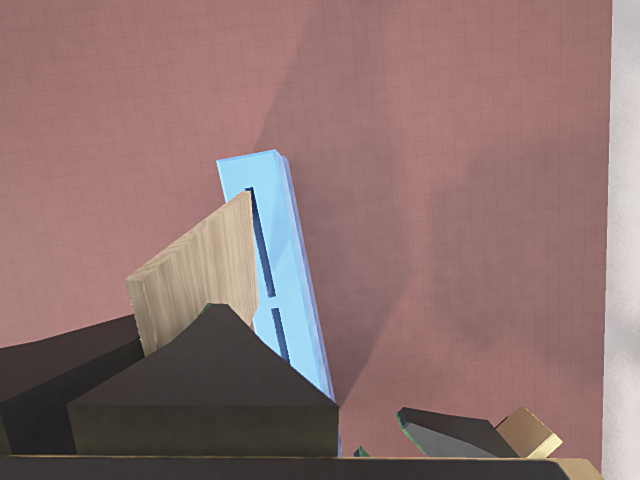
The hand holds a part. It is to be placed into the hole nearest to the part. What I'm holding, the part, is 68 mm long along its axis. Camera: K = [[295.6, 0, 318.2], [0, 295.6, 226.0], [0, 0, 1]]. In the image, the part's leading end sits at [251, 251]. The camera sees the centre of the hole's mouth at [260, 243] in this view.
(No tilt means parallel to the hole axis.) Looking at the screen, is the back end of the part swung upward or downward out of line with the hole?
downward

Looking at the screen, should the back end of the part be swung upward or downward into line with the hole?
upward

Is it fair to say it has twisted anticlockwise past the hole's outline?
No

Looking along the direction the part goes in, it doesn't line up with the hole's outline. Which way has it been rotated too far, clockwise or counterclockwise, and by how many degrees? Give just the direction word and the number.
clockwise 11

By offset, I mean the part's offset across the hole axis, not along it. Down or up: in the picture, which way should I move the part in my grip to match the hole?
up

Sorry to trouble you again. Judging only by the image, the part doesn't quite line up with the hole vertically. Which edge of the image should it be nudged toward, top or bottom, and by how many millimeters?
Top, 1 mm

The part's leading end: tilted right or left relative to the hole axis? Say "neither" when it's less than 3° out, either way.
right

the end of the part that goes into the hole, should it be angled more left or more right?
left
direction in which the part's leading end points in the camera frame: [0.07, -0.35, 0.94]

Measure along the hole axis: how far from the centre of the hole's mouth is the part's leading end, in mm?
Hard to tell when looking along the axis: about 1 to 16 mm. A side view would settle it.
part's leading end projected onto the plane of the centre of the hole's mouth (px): [257, 245]
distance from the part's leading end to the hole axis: 2 mm
